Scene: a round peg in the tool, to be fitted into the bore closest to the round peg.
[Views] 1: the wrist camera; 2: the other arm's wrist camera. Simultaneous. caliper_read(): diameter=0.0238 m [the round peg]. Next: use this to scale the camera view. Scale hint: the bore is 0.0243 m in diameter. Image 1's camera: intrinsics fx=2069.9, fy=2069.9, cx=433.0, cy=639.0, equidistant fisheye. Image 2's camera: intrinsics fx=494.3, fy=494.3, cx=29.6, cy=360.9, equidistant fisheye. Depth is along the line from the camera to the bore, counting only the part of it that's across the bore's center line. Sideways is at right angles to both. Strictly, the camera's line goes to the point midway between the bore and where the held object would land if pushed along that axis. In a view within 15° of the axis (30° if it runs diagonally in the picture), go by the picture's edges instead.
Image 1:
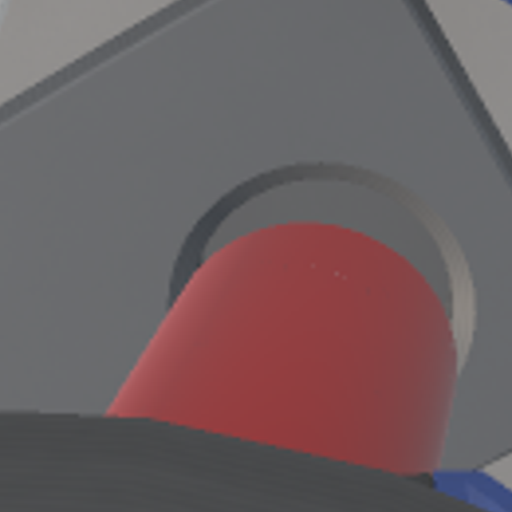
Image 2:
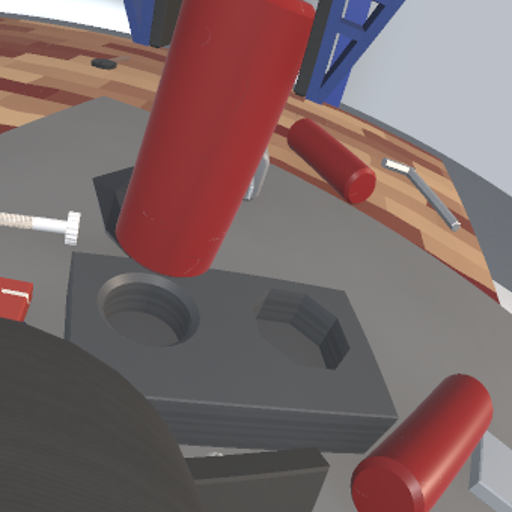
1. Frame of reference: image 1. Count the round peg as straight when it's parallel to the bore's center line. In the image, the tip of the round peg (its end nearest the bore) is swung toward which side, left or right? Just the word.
right
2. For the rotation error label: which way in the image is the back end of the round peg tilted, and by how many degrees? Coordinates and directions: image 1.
Left, 5.4°
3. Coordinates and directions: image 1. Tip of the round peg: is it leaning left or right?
Right.
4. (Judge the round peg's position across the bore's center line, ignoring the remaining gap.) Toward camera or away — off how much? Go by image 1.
2.9 mm toward the camera.
